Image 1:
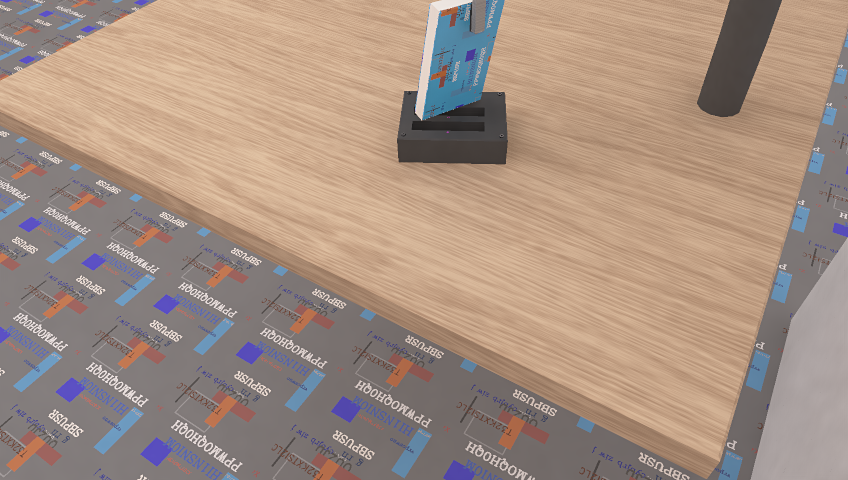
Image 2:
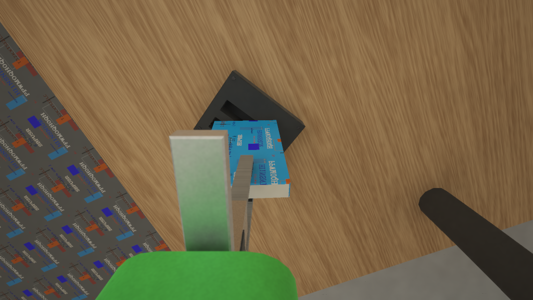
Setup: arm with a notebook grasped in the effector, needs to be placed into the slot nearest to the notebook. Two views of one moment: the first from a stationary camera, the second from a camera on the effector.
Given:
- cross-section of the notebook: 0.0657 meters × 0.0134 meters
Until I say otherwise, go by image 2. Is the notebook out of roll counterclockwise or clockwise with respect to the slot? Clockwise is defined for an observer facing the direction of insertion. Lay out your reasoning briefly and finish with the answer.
Across its tip, its midline runs from (215, 126) to (275, 125)
Matched to the slot, that would run from (220, 109) to (269, 141)
So it's rolled about 37° counterclockwise
=> counterclockwise
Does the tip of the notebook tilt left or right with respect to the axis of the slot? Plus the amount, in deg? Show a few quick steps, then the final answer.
Tip at (245, 125)
50 mm back along its center line: (244, 148)
If it were straight, that would be at (241, 139)
The difference has a component of 3.1 px right
At about 1.11 px/mm, that's 3.1 / 1.11 = 2.8 mm
Its back end leans asin(2.8 / 50) = 3° that way, so its tip points left
=> left, 3°
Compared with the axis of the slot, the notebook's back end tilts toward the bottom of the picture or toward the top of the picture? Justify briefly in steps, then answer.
Tip at (245, 125)
50 mm back along its center line: (244, 148)
If it were straight, that would be at (241, 139)
The difference has a component of 9.1 px toward the bottom of the picture
At about 1.06 px/mm, that's 9.1 / 1.06 = 8.6 mm
Its back end leans asin(8.6 / 50) = 10° that way, so its tip points toward the top of the picture
=> down
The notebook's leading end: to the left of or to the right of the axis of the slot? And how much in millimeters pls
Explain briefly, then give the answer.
Tip at (245, 125), slot at (248, 122)
Gap along the axis ≈ 7.4 mm
Pushed straight in, it lands at (246, 124)
Its miss has a component of 2.0 px left
Scale that way ≈ 0.9 px/mm
Offset = 2.0 / 0.9 = 2.2 mm
=> left, 2.2 mm
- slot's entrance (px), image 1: (448, 111)
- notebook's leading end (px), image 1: (448, 106)
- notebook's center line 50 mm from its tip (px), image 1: (456, 61)
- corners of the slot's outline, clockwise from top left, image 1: (414, 106), (484, 107), (484, 116), (413, 115)
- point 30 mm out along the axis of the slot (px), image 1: (449, 83)
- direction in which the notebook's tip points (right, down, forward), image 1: [-0.12, 0.60, 0.79]
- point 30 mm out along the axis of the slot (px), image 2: (246, 130)
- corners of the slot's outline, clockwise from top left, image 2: (226, 99), (275, 135), (268, 144), (219, 110)
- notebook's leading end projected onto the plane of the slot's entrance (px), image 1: (447, 112)
